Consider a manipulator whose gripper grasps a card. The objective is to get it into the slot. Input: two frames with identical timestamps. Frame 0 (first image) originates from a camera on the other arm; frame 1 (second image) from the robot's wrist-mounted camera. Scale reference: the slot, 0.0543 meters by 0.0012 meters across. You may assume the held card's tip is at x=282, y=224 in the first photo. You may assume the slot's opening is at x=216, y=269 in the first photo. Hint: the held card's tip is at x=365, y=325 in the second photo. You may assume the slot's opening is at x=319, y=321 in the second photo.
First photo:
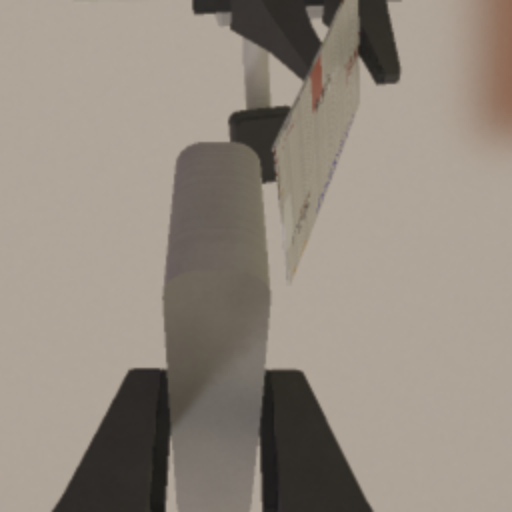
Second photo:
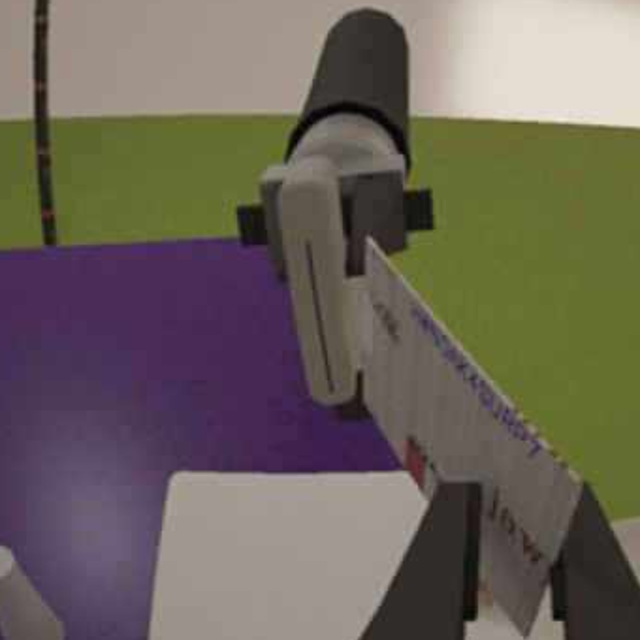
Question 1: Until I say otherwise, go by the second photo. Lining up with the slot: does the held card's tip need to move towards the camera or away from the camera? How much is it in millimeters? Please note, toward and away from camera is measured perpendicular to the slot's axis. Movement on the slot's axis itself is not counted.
16.1 mm away
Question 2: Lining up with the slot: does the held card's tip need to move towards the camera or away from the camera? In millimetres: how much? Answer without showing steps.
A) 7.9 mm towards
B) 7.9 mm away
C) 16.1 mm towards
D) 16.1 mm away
D
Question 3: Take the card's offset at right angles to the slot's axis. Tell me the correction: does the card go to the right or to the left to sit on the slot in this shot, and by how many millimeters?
To the left, 13.4 millimeters
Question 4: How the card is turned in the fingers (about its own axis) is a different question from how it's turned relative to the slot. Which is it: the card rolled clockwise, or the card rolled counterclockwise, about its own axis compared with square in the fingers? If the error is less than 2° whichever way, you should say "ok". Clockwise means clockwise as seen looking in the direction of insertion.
Clockwise
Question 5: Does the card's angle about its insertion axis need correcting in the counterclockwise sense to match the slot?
Yes.
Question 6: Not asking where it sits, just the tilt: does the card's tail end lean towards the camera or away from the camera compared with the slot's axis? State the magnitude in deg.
6.7° away
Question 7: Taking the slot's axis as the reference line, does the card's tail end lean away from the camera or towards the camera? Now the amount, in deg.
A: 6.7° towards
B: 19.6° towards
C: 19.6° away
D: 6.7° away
D
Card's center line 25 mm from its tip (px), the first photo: x=309, y=159
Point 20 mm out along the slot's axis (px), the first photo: x=217, y=211
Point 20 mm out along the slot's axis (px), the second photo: x=314, y=352
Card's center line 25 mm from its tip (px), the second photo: x=404, y=382
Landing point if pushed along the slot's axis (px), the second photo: x=366, y=281
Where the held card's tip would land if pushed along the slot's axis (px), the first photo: x=291, y=309
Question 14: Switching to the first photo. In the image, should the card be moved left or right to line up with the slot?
Left
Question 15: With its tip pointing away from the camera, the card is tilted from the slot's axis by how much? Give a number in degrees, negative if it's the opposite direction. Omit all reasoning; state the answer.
+10.4
